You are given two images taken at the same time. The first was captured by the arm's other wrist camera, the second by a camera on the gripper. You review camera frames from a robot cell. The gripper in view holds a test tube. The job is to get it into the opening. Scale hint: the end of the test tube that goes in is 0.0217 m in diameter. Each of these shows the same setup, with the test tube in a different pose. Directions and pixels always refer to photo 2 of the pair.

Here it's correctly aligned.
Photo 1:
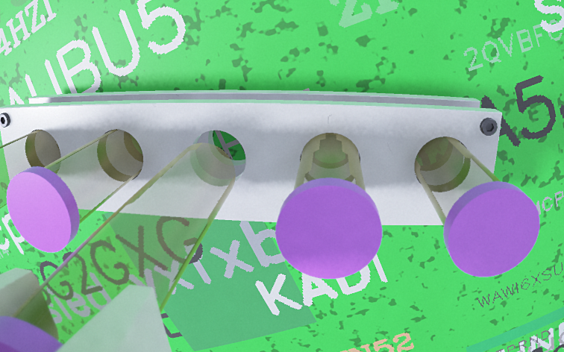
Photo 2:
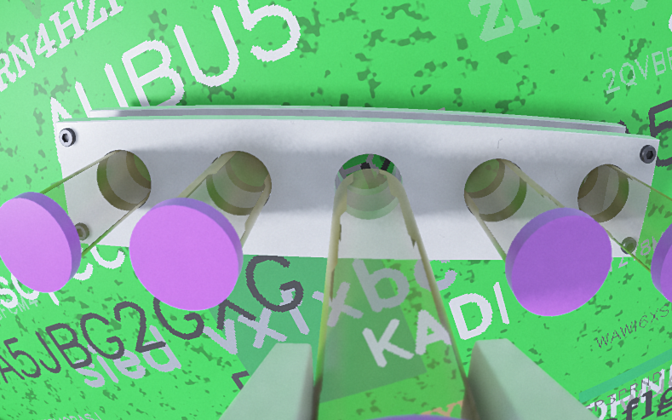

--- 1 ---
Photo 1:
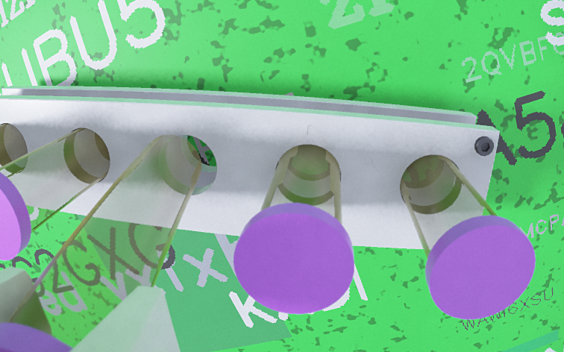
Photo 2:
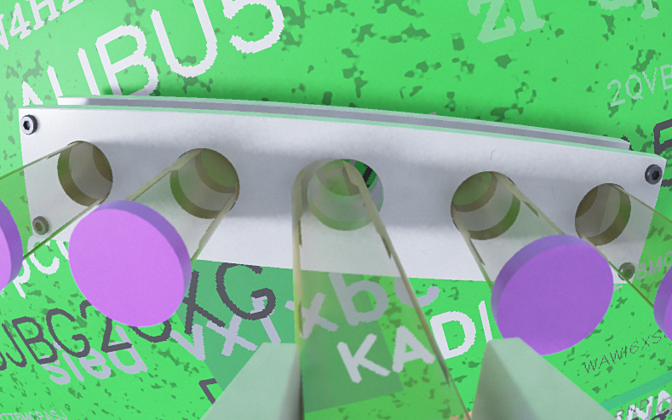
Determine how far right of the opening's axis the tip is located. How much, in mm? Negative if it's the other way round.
-5.0
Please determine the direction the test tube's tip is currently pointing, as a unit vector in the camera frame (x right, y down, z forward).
[-0.13, -0.35, 0.93]
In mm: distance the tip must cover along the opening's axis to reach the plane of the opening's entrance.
1.5 mm

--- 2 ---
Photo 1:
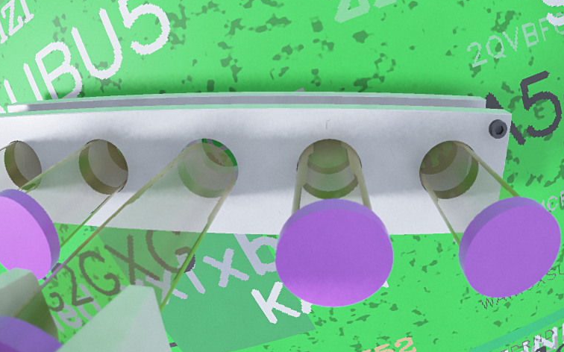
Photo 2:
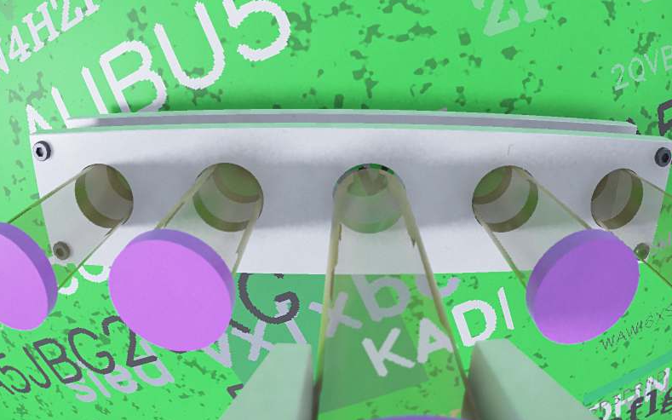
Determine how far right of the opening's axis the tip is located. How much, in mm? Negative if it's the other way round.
0.1
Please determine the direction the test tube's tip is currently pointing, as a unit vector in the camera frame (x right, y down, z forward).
[0.00, -0.31, 0.95]
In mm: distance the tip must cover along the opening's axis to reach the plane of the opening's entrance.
2.3 mm

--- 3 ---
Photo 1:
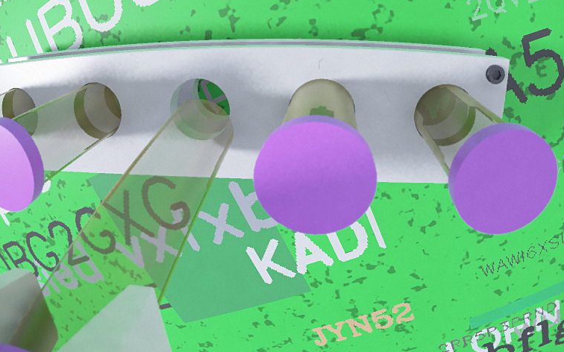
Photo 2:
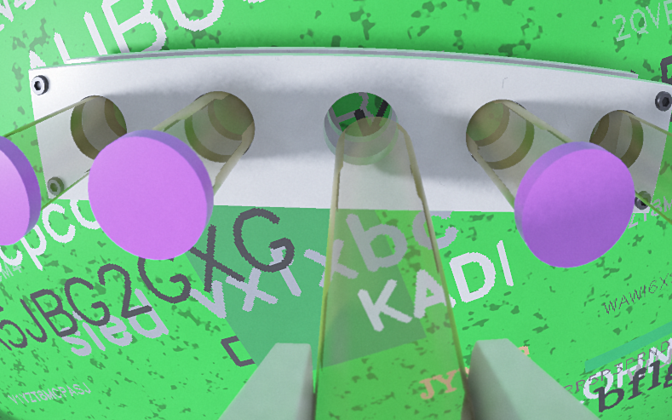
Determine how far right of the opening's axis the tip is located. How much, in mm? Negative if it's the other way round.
3.1
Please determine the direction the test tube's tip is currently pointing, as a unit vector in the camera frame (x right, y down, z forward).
[0.01, -0.50, 0.87]
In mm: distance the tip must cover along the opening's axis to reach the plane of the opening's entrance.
8.4 mm
